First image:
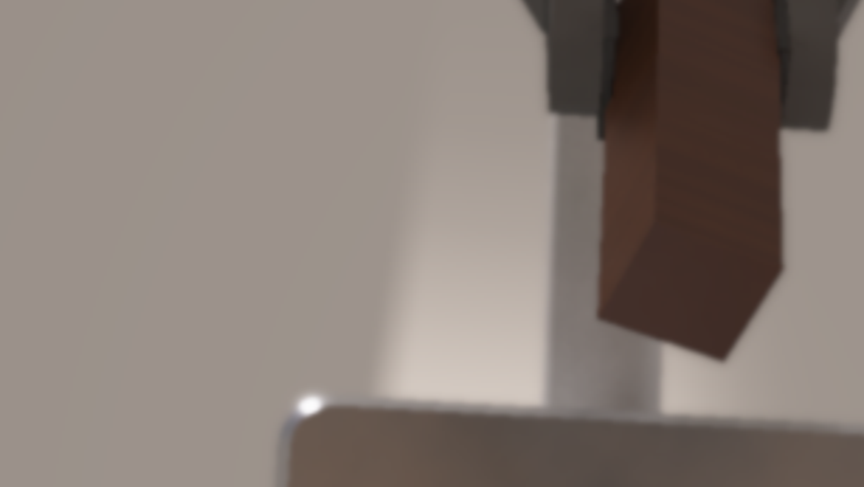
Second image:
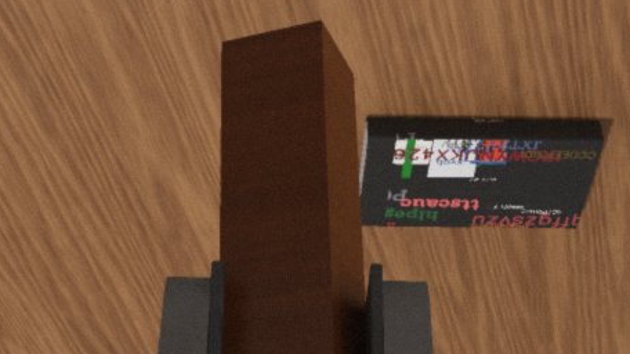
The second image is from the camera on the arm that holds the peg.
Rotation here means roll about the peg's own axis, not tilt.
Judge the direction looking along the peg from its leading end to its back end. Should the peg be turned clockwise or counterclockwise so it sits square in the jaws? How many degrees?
20° counterclockwise
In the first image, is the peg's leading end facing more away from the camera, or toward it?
toward
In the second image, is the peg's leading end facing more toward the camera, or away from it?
away
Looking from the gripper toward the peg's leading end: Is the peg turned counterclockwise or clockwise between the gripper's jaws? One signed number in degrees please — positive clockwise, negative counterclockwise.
-20
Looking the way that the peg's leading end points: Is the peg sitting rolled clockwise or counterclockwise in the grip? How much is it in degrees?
20° counterclockwise
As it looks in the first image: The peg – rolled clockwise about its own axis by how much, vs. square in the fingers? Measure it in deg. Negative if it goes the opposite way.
20
